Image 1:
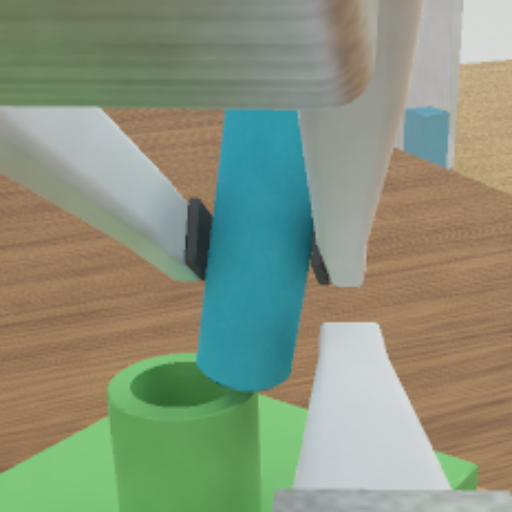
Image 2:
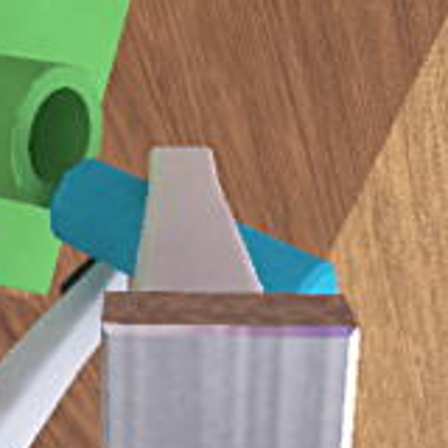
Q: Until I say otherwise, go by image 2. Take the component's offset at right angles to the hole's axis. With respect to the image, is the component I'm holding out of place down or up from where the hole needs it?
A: down
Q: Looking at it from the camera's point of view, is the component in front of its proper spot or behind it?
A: behind
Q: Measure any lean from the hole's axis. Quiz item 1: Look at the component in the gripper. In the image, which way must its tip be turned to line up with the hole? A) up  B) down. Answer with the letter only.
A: B
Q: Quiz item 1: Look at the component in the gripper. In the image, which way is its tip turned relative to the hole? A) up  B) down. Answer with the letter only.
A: A
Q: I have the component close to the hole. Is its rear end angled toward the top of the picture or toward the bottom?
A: Bottom
